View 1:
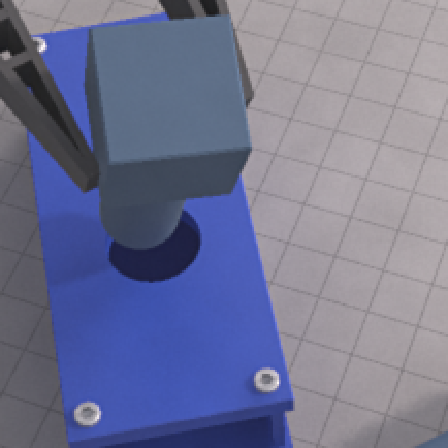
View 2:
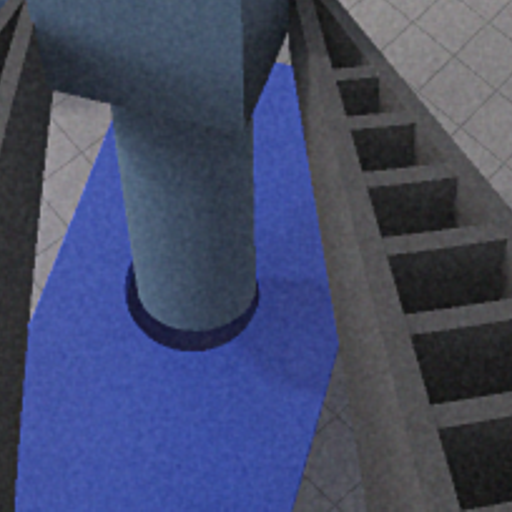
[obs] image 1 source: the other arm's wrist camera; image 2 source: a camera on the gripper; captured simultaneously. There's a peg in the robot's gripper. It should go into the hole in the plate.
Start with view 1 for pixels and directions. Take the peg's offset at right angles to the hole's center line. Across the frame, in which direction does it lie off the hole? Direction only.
left
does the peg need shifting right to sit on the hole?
yes
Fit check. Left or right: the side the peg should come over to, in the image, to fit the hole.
Right
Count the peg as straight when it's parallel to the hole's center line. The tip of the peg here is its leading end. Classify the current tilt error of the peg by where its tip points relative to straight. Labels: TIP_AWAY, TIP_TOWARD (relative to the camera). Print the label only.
TIP_AWAY
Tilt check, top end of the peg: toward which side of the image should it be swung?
Left
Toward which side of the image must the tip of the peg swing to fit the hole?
Right
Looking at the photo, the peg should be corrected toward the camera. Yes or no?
Yes
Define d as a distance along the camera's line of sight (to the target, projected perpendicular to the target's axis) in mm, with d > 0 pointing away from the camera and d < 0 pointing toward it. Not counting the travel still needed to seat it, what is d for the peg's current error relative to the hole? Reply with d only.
2.5
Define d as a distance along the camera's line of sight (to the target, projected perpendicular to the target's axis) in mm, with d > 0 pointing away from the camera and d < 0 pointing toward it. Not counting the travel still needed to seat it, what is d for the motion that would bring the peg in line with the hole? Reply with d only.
-2.5
